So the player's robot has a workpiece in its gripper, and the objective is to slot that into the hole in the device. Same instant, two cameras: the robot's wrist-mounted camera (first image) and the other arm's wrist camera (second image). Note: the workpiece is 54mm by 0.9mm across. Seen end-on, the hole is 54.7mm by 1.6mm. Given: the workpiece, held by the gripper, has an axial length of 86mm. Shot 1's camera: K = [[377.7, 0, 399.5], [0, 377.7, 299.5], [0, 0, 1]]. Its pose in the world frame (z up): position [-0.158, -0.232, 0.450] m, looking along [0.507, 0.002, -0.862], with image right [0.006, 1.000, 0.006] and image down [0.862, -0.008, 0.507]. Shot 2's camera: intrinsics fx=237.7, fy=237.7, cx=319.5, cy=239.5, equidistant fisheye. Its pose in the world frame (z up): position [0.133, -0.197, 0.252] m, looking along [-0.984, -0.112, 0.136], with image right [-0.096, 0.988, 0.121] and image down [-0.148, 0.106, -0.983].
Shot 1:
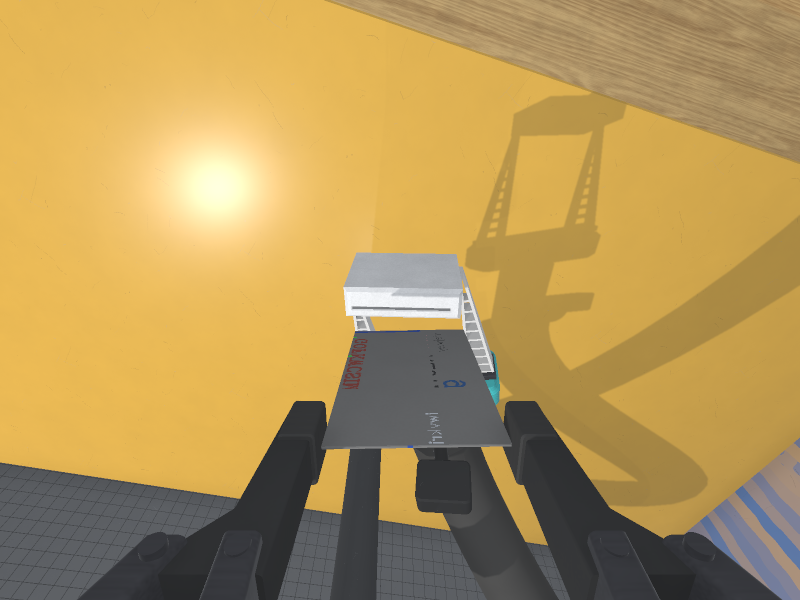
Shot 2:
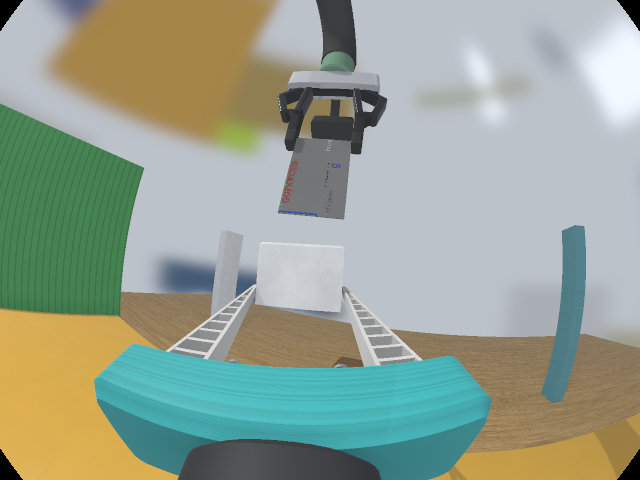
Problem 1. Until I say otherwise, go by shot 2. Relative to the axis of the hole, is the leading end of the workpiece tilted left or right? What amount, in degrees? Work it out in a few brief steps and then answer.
Leading end at (310, 216)
50 mm back along its center line: (318, 166)
If it were straight, that would be at (314, 160)
The difference has a component of 5.1 px right
At about 1.14 px/mm, that's 5.1 / 1.14 = 4.5 mm
Its rear end leans asin(4.5 / 50) = 5° that way, so its leading end points left
Answer: 5° left
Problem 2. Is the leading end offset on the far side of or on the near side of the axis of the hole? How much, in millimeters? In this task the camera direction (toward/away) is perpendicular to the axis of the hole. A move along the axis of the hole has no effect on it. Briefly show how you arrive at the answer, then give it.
Shot 2: leading end at (310, 216), hole at (301, 244)
Shot 1: leading end at (409, 330), hole at (401, 309)
Let g be the gap along the axis, d the offset away from shot 2's camera, and s the offset to the right in shot 2
s ≈ 5.4 mm
In shot 2 it looks 23.0 mm out along the axis: 0.99 g - 0.12 d = 23.0
In shot 1 it looks 10.4 mm out along the axis: 0.53 g - 0.82 d - 0.21 s = 10.4
Solving: g = 23.4 mm, d = 1.0 mm
Answer: 1.0 mm to the far side
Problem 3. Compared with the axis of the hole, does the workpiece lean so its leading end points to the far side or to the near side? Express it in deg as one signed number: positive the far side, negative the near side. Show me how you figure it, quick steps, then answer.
Leading end at (310, 216)
50 mm back along its center line: (318, 166)
If it were straight, that would be at (314, 160)
The difference has a component of 5.3 px to the far side
At about 0.5 px/mm, that's 5.3 / 0.5 = 10.6 mm
Its rear end leans asin(10.6 / 50) = 12° that way, so its leading end points to the near side
Answer: -12
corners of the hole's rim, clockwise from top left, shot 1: (353, 307), (449, 309), (449, 311), (353, 309)
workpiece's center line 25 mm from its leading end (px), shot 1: (410, 352)
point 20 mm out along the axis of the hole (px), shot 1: (399, 329)
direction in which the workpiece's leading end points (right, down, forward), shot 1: [0.00, -0.30, 0.95]
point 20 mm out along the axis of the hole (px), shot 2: (303, 219)
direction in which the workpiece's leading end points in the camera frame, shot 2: [-0.14, 0.93, -0.35]
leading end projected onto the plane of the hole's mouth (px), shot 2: (308, 245)
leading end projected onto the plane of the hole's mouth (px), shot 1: (410, 306)
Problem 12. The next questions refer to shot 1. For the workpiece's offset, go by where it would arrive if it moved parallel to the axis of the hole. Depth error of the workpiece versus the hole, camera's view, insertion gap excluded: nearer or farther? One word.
nearer
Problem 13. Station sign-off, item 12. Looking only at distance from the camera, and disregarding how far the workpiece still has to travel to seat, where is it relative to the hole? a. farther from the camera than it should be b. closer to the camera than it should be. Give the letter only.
b
